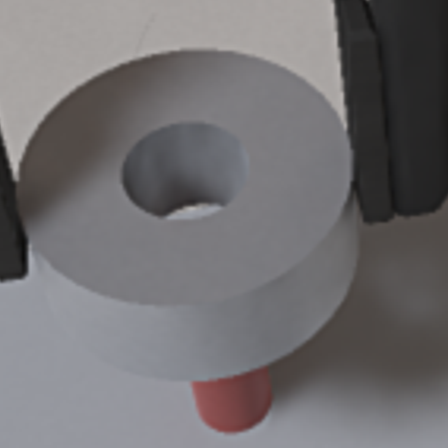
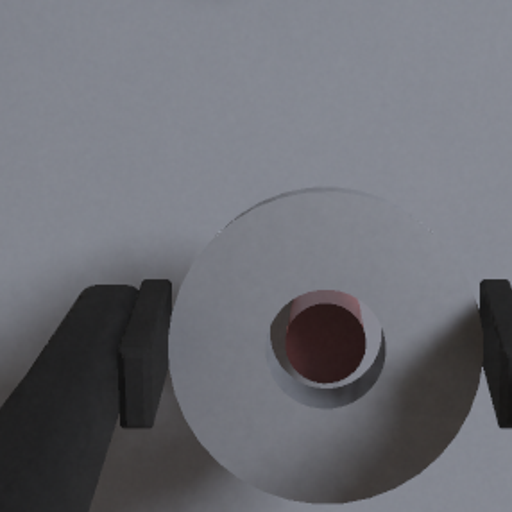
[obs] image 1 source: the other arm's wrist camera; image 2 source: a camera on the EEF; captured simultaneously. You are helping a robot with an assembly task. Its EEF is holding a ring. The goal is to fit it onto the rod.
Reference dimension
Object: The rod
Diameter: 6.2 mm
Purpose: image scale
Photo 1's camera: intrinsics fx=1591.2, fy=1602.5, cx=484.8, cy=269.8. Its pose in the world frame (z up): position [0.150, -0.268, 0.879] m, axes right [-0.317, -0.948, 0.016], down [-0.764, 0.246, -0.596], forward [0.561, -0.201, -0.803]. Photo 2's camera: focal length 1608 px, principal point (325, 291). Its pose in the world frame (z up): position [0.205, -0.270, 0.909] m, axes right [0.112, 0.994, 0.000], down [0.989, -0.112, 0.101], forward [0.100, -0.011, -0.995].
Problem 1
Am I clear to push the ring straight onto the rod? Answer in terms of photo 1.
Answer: No. Shift the ring 1.0 mm away from the camera. Then push it straight on.
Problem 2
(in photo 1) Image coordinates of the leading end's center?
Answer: (202, 251)
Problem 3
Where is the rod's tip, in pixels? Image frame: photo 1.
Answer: (203, 253)
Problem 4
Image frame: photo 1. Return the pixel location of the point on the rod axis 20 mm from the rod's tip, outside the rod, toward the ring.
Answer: (163, 56)
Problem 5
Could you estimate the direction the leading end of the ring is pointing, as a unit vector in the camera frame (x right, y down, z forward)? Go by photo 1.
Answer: [-0.02, 0.60, 0.80]
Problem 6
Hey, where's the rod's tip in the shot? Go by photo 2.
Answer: (325, 343)
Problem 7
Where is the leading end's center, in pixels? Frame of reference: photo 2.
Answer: (325, 333)
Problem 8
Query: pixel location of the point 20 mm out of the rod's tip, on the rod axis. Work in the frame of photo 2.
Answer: (325, 384)
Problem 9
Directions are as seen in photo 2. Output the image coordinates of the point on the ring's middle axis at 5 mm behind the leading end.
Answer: (325, 342)
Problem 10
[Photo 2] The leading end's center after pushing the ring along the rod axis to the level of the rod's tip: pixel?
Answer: (325, 330)
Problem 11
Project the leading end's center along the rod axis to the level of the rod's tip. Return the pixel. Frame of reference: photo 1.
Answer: (205, 264)
